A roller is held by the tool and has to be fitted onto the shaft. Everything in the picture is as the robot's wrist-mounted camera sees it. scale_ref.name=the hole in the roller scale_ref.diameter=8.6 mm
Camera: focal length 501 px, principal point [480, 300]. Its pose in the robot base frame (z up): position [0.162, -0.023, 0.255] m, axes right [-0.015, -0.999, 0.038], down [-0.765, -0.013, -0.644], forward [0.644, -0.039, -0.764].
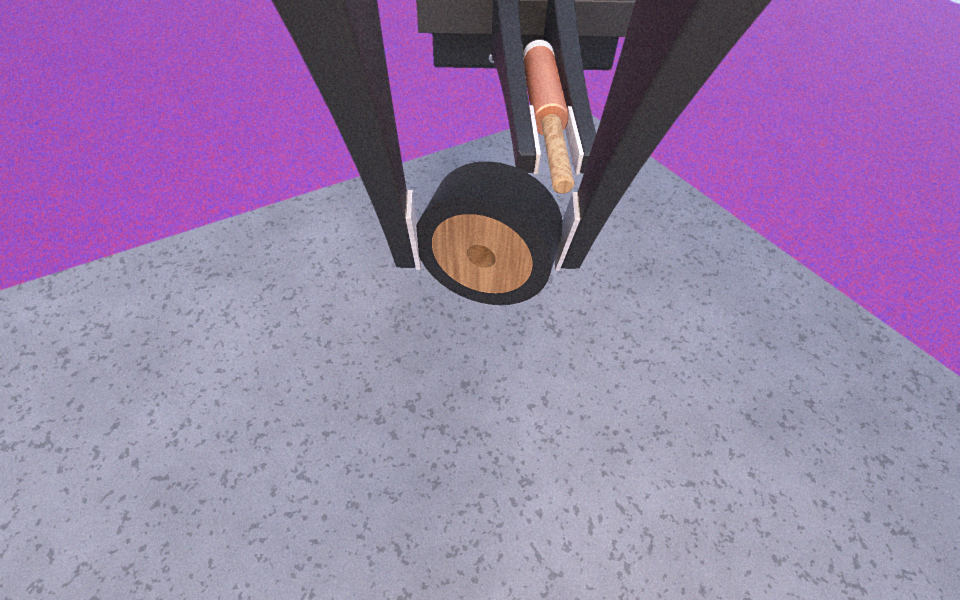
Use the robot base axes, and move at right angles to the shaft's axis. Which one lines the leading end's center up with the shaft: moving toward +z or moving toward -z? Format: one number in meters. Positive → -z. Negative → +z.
-0.0023
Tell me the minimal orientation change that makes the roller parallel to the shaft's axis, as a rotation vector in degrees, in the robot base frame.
[0, 0, 18]
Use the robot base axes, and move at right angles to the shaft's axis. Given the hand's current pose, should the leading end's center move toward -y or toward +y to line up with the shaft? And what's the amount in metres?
0.0216 m -y
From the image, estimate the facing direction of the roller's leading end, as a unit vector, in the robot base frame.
[0.95, -0.30, -0.01]
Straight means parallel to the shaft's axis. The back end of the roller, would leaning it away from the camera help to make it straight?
Yes
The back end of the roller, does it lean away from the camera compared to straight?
No
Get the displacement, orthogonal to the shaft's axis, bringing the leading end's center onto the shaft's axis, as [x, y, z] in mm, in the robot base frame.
[0.0, -21.6, 2.3]
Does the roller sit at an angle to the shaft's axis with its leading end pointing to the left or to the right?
right
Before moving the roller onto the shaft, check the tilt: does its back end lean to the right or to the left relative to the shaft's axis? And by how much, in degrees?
17 deg left
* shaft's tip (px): [563, 186]
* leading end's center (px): [497, 218]
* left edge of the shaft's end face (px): [555, 188]
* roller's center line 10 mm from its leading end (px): [488, 239]
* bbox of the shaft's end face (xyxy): [555, 180, 571, 193]
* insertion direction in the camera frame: [-0.01, -0.77, 0.64]
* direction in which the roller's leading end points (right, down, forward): [0.29, -0.72, 0.63]
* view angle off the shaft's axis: 38 deg
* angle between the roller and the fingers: 72 deg
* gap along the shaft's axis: 0.0130 m
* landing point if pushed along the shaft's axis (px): [496, 191]
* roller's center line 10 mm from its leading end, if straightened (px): [498, 240]
